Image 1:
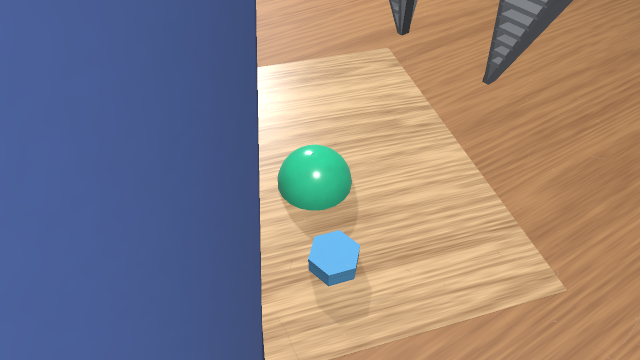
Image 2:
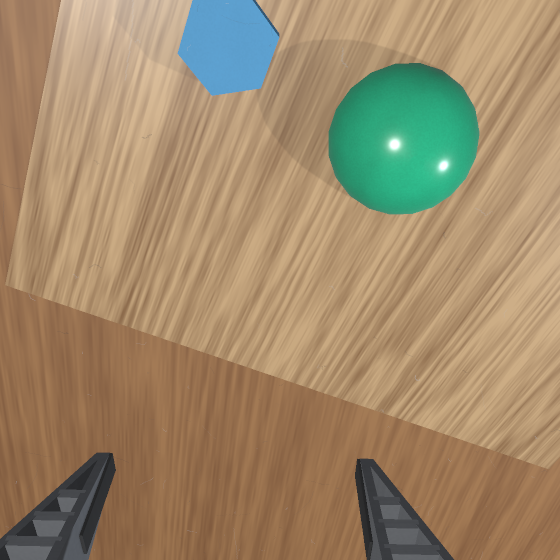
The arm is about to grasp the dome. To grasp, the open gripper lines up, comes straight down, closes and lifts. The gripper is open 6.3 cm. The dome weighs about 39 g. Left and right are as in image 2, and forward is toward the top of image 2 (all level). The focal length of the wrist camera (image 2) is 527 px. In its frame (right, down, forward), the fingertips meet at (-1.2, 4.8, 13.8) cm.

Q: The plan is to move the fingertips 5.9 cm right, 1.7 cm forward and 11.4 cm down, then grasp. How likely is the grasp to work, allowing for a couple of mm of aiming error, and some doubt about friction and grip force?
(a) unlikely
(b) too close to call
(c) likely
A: a

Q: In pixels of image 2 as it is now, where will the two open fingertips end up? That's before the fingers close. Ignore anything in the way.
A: (318, 226) and (464, 230)
